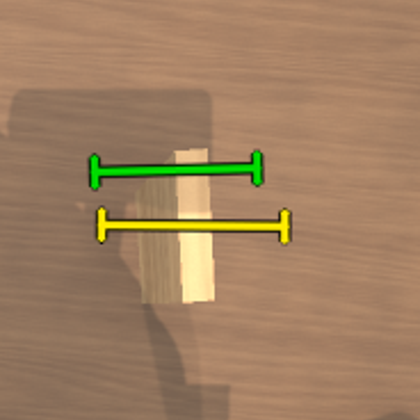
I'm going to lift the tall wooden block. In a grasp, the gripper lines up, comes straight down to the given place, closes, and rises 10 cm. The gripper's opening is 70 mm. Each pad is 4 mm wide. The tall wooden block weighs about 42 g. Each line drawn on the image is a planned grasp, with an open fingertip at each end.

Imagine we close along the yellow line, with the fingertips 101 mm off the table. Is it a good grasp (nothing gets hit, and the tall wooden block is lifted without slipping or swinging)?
No
